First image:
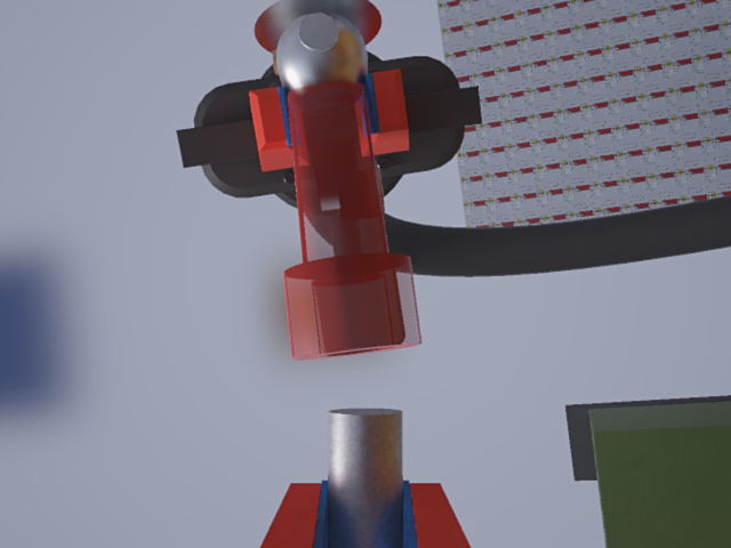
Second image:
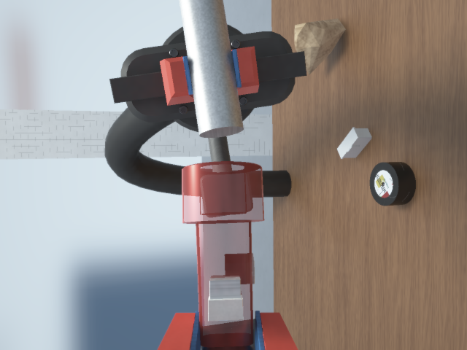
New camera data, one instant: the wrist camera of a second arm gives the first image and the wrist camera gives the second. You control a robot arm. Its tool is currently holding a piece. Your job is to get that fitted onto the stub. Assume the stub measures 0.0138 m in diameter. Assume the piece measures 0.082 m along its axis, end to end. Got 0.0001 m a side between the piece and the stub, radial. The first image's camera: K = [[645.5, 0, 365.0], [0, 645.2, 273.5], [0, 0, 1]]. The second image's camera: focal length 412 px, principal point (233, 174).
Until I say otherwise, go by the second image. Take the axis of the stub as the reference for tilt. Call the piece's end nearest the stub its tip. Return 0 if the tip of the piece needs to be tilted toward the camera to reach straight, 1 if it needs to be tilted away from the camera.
0

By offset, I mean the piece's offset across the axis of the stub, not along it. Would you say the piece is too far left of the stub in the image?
Yes

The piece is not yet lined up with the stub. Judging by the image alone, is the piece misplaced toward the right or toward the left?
Toward the left

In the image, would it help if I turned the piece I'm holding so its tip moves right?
No

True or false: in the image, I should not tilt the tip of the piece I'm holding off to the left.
False

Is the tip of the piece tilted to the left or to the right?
The tip is tilted to the right.
